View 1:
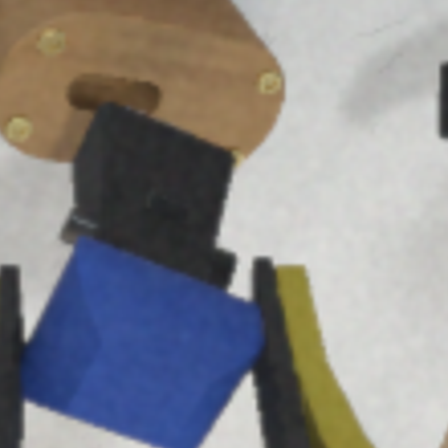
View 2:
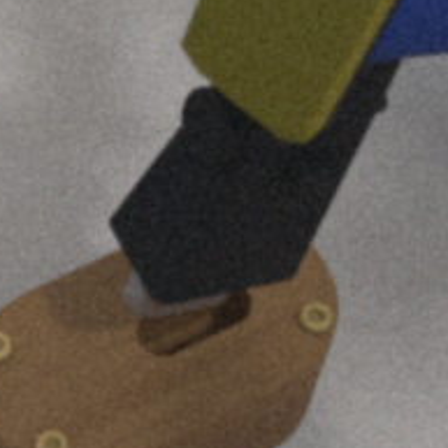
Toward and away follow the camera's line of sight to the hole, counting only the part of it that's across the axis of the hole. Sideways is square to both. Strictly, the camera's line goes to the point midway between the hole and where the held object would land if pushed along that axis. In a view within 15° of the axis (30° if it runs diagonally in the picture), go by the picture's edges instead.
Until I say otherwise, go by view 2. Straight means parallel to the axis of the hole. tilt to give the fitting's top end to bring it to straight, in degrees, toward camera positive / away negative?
+13.8°
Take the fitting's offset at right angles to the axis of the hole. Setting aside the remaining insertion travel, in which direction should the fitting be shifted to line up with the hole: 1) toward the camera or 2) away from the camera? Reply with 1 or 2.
2
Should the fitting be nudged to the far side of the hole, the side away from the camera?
Yes
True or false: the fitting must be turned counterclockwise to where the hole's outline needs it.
True
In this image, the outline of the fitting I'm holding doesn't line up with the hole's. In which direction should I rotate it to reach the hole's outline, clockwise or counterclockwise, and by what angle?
Counterclockwise, 2.5°.
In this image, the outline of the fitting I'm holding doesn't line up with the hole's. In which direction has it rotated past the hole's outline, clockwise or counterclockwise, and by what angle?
Clockwise, 2.5°.
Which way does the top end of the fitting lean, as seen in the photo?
Right
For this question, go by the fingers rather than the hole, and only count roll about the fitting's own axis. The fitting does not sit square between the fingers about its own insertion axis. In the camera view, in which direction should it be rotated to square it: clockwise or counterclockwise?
Counterclockwise
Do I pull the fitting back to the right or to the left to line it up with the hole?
right
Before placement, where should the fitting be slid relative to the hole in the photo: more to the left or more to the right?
It should be slid more to the right.
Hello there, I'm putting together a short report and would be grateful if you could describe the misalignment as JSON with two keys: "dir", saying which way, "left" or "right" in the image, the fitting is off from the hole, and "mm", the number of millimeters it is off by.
{"dir": "left", "mm": 2.7}
